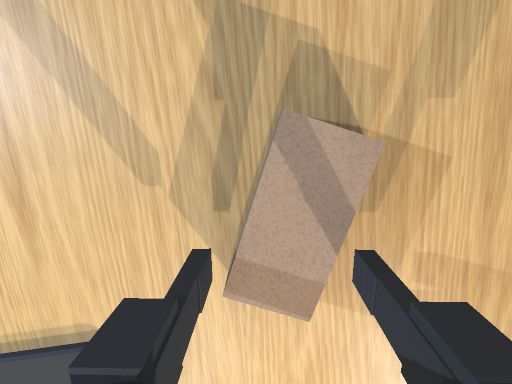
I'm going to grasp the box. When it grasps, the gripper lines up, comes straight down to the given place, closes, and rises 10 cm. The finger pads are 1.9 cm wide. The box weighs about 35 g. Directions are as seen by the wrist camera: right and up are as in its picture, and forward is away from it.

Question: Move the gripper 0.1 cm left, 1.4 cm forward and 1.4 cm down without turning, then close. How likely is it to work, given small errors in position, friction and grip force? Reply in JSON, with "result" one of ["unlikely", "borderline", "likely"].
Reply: {"result": "likely"}

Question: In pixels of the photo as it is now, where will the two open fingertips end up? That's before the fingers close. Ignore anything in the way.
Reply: (214, 281) and (343, 282)
